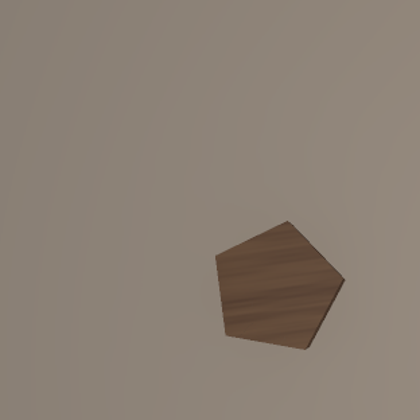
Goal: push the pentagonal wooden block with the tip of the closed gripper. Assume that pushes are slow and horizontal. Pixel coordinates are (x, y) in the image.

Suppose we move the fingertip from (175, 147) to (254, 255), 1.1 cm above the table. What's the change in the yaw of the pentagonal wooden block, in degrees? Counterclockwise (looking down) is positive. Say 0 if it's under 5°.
0
